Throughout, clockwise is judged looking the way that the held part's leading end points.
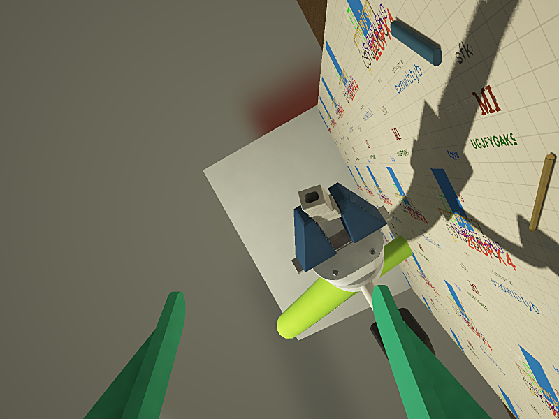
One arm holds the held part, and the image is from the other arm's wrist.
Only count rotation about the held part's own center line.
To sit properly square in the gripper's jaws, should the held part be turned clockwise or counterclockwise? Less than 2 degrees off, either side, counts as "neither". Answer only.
clockwise
